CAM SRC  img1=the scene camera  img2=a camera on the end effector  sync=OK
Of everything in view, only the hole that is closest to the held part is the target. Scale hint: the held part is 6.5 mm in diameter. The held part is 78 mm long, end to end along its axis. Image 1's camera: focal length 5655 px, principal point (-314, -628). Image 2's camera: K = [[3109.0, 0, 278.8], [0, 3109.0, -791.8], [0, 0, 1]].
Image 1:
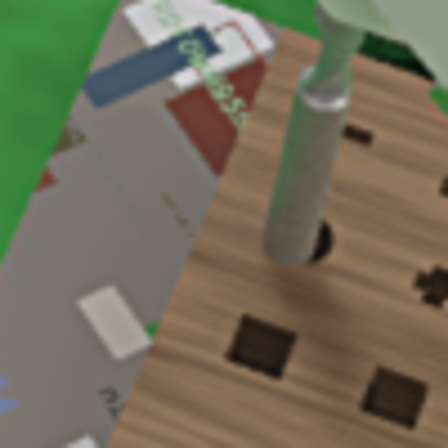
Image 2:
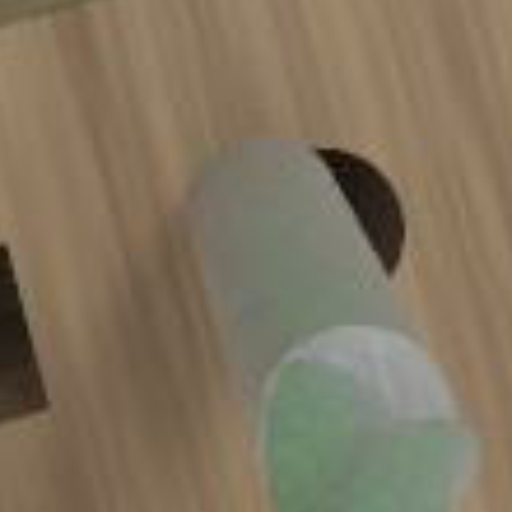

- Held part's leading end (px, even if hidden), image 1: (287, 246)
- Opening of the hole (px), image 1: (305, 237)
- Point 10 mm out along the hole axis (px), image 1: (316, 191)
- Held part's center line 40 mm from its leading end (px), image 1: (330, 61)
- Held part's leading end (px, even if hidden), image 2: (264, 210)
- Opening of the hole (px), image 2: (324, 232)
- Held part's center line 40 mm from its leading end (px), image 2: (375, 478)
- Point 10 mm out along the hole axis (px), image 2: (353, 283)
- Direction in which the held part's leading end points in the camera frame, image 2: [-0.09, 0.12, 0.99]
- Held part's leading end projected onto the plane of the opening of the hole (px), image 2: (264, 209)
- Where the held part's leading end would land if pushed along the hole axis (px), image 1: (286, 247)
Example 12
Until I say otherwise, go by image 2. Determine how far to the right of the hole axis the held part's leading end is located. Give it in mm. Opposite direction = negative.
-3
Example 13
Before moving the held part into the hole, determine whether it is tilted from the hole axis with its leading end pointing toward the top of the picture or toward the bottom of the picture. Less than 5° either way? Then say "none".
none
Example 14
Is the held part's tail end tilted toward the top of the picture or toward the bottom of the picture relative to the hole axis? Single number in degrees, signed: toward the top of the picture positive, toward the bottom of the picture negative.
0
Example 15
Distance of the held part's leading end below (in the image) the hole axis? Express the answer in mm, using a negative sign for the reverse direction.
-1
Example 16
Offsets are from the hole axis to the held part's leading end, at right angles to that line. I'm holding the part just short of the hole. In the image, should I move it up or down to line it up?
down
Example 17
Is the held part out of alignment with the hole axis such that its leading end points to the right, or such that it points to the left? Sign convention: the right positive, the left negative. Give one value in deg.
1
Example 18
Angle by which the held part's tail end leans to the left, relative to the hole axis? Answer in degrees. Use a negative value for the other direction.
1
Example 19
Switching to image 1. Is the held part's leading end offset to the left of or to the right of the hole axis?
Left
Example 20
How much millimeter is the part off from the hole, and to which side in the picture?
2 mm to the left
